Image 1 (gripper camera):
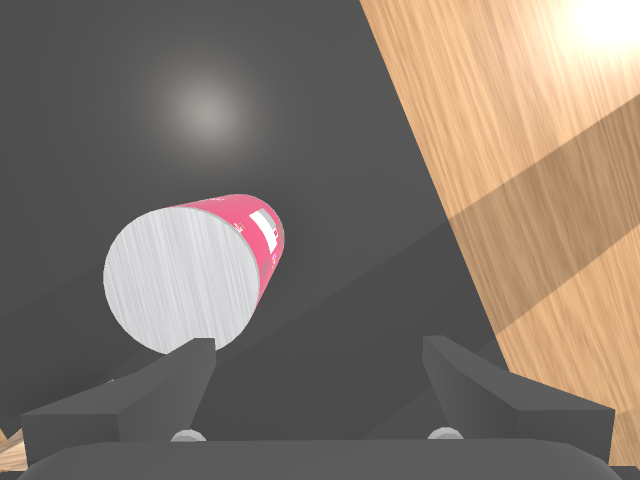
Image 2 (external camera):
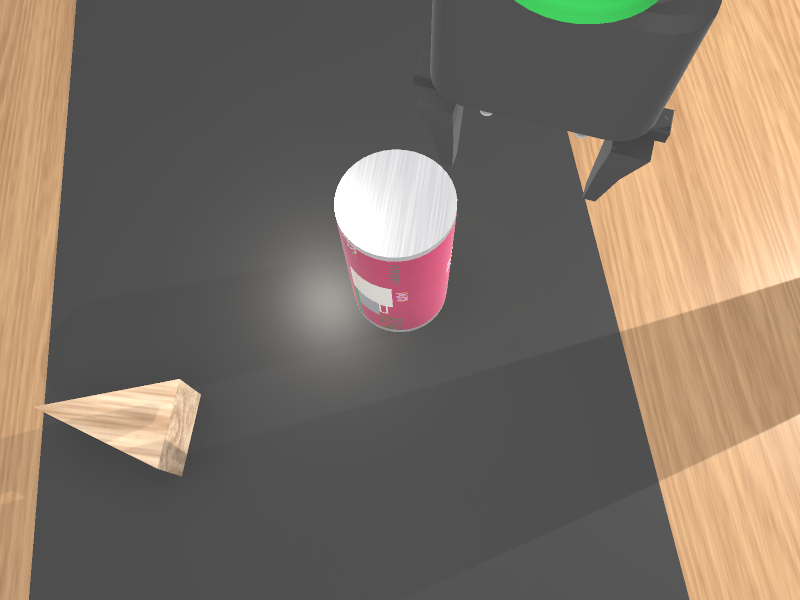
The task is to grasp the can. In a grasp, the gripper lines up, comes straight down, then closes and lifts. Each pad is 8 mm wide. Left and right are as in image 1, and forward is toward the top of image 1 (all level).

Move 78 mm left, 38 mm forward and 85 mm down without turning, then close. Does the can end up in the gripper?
No.
